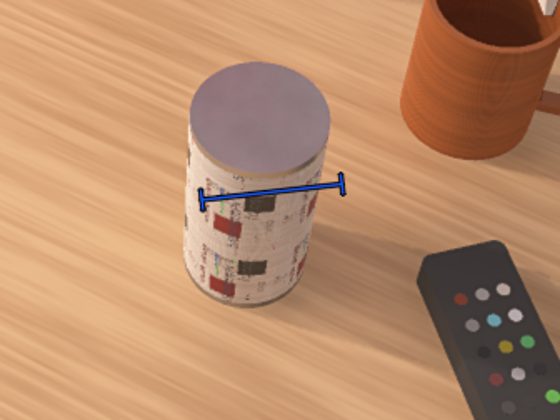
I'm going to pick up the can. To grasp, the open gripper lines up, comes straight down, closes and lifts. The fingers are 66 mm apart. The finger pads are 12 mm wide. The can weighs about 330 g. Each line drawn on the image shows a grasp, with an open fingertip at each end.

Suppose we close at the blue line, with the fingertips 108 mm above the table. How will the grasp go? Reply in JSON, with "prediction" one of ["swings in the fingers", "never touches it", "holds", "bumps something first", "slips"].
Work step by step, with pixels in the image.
Open fingertips: (201, 199) and (341, 184)
Way in: clear.
The fingers overlap it by 14 mm from their tips.
They meet a corner or a slope.
That's too steep for friction to hold.
Answer: {"prediction": "slips"}
